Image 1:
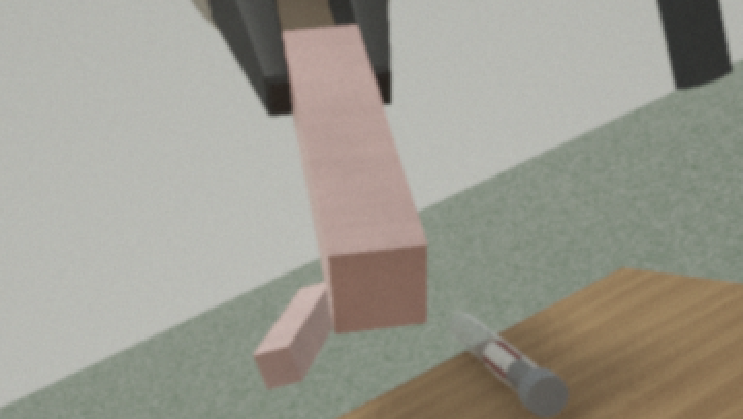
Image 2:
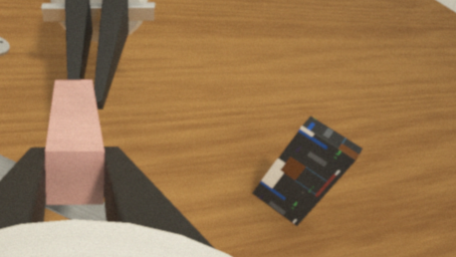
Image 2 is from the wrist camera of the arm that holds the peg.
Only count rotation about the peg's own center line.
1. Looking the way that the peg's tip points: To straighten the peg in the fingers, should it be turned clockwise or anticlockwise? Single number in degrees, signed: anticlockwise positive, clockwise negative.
0.3
